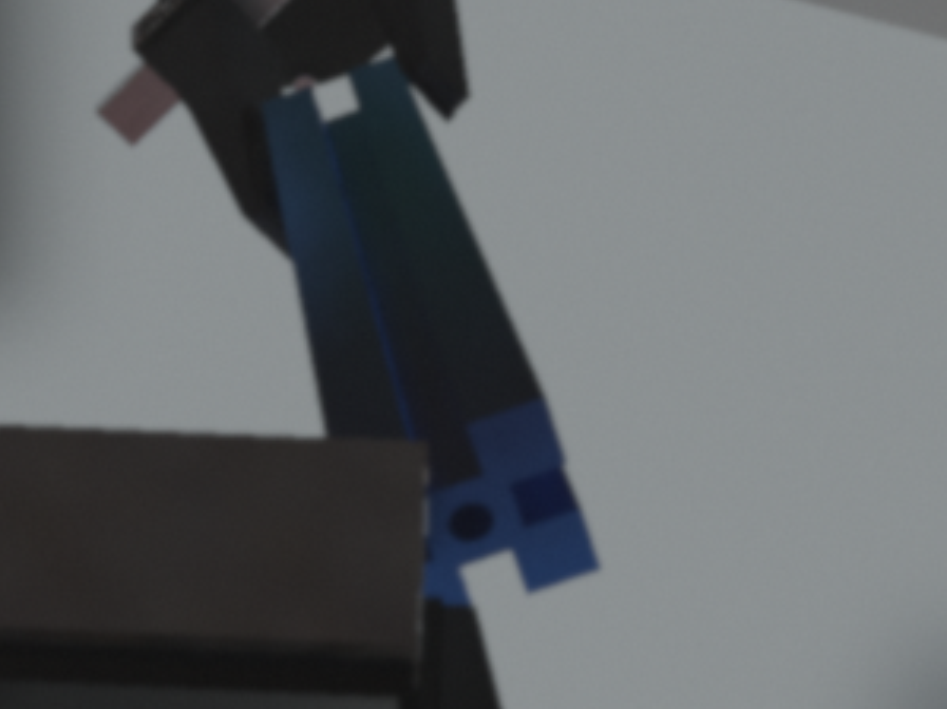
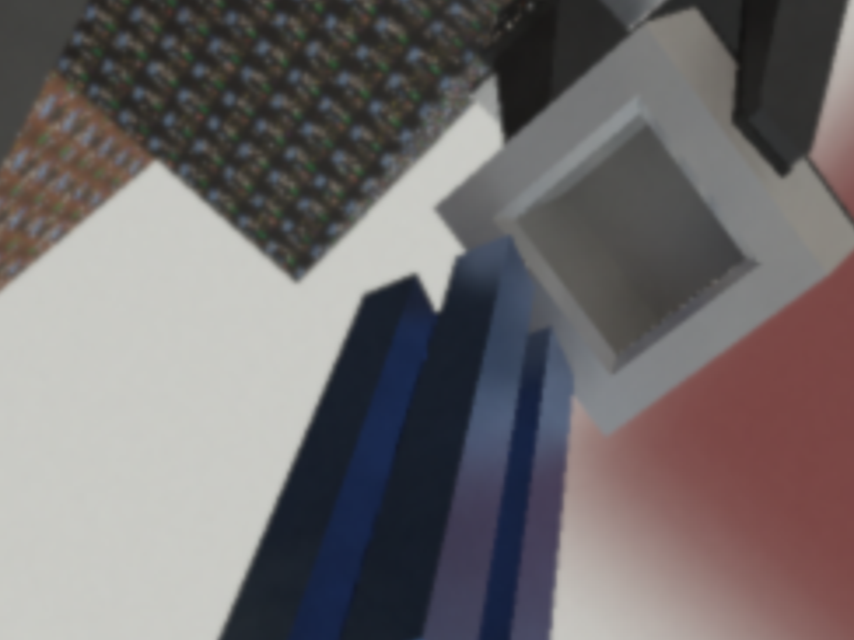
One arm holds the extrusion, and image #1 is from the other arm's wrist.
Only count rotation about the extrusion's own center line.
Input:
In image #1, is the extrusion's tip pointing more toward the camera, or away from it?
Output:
toward
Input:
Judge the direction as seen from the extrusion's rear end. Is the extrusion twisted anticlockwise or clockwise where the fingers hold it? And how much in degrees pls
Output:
24° anticlockwise
